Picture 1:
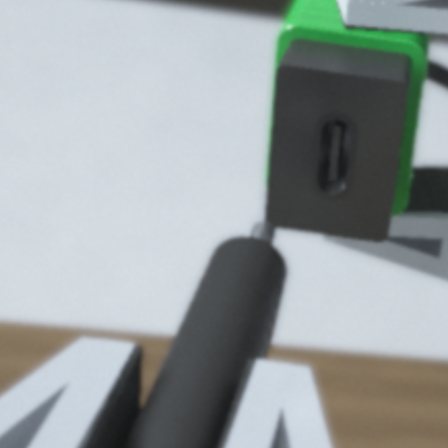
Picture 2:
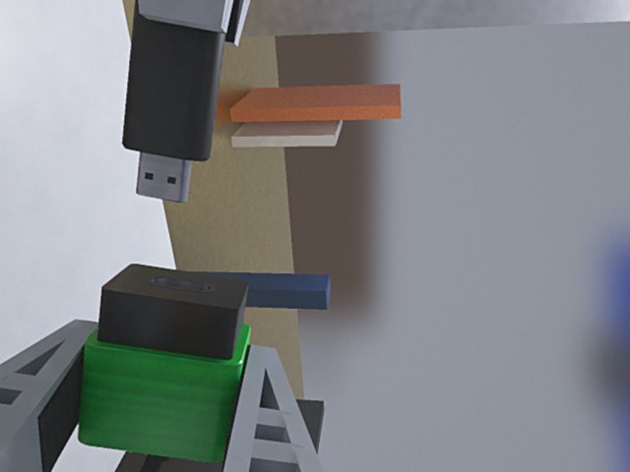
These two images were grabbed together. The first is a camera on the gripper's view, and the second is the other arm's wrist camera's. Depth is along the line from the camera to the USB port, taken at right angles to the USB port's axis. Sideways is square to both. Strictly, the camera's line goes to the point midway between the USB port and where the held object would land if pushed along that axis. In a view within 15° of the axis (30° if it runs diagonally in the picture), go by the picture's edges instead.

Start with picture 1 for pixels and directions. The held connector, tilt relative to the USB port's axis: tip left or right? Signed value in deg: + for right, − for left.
0

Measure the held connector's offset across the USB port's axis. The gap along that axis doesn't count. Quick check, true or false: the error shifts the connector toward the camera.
False

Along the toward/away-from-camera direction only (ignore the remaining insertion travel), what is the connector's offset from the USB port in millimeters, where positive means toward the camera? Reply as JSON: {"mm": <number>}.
{"mm": -6.7}

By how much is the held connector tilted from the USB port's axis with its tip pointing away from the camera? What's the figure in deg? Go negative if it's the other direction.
0

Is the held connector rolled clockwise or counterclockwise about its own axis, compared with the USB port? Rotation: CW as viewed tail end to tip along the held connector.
Clockwise

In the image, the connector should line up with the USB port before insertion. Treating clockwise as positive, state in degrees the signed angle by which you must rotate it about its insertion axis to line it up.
-7°
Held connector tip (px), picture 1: (258, 254)
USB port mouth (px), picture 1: (333, 157)
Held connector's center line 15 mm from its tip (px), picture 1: (223, 346)
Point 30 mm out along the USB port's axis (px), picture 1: (283, 321)
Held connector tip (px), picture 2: (161, 198)
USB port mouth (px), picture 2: (181, 284)
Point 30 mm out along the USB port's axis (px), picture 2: (205, 85)
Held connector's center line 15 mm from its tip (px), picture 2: (171, 102)
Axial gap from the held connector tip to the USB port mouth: 11.9 mm
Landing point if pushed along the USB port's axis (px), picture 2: (153, 269)
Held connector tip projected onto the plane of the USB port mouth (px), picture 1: (280, 196)
